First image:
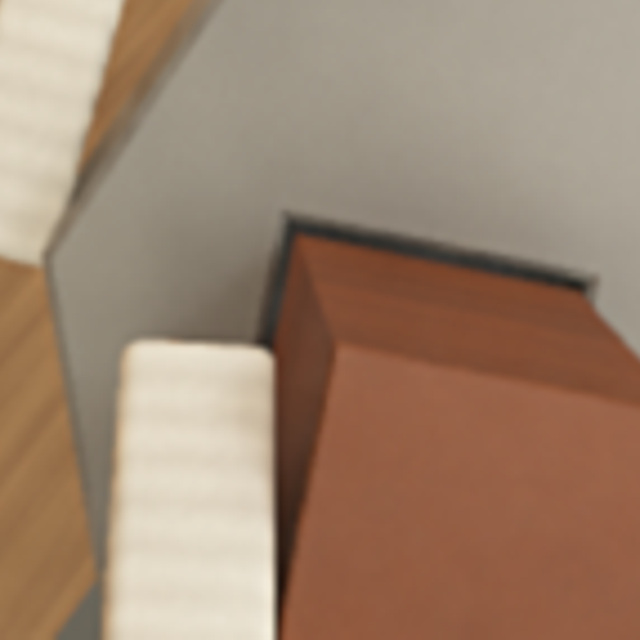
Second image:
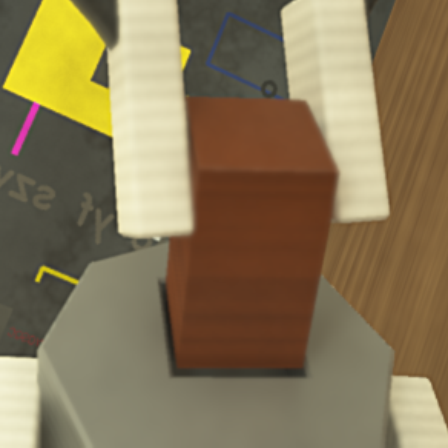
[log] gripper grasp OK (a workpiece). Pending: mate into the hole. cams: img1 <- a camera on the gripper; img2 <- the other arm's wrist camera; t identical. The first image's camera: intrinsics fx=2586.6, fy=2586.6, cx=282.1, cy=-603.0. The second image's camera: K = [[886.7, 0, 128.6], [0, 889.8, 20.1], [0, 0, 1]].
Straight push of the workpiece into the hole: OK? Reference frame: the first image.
Yes. It's lined up and straight, so slide it straight in.
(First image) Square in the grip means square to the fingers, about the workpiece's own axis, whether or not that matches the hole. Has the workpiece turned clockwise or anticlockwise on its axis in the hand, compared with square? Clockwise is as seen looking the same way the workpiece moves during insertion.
clockwise
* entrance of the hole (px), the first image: (409, 411)
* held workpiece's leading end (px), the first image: (409, 412)
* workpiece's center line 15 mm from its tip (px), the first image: (441, 483)
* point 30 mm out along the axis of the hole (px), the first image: (480, 571)
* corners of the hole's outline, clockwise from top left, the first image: (286, 219), (590, 282), (533, 605), (223, 543)
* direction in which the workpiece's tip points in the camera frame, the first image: [-0.05, 0.16, 0.99]
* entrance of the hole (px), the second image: (230, 324)
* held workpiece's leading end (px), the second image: (230, 322)
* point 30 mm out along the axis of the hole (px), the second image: (257, 128)
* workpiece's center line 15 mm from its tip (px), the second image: (243, 229)
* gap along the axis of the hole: 0 mm
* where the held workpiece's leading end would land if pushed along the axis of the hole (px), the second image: (230, 324)
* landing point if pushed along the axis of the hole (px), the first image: (409, 411)
